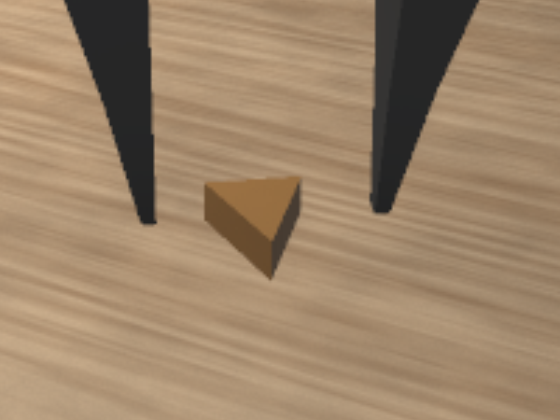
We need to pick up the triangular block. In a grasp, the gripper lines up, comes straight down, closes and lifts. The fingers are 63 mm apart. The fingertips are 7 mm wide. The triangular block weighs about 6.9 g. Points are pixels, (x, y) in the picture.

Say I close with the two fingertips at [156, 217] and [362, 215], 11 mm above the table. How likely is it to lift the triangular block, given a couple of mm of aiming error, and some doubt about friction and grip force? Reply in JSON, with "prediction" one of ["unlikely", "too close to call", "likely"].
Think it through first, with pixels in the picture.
Way in: clear.
The fingers overlap it by 3 mm from their tips.
Width at the pads: 19 mm
Once gripped, the pads press on it about 25° from head-on.
Weight: about 6.9 g
Center of mass: [258, 218], 4 mm horizontally from the middle of where it's gripped
The pads can hold that.
Answer: {"prediction": "likely"}
